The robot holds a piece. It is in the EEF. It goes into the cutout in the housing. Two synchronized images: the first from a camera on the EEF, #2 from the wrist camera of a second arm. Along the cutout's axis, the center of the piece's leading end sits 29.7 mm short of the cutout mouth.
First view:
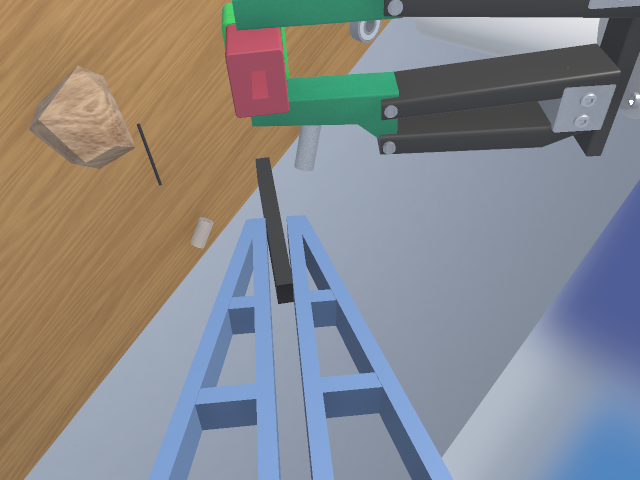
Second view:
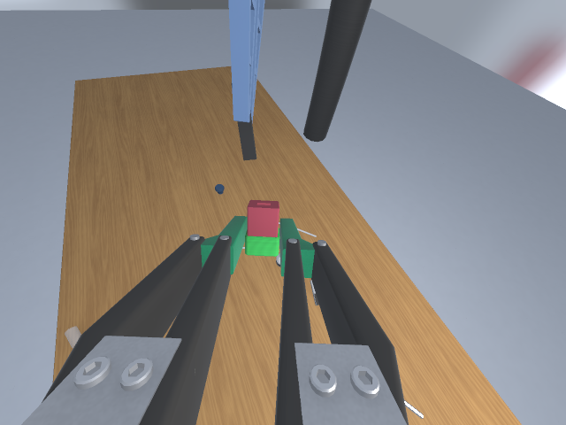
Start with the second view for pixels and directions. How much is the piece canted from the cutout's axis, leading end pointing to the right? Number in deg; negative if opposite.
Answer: 9

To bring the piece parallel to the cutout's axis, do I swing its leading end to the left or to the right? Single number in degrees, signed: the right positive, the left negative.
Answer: -9

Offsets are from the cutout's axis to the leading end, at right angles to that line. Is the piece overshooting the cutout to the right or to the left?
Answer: left

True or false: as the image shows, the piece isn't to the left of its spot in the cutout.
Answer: False

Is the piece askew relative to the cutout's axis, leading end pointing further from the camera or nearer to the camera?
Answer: further

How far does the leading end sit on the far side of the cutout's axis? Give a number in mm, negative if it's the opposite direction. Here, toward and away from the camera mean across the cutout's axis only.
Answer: 1.8

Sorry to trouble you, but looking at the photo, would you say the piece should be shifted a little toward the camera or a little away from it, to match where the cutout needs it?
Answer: toward
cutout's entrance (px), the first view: [258, 85]
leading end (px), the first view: [263, 168]
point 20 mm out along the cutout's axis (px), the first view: [260, 119]
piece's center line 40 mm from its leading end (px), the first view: [283, 285]
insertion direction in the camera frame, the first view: [-0.10, -0.70, 0.71]
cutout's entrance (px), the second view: [263, 204]
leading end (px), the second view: [250, 159]
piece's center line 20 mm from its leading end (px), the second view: [245, 126]
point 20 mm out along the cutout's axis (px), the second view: [264, 175]
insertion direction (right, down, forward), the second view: [-0.05, 0.93, 0.36]
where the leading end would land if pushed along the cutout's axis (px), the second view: [250, 202]
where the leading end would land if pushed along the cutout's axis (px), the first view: [259, 113]

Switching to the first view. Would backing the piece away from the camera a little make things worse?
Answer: Yes

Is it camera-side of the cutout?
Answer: No.
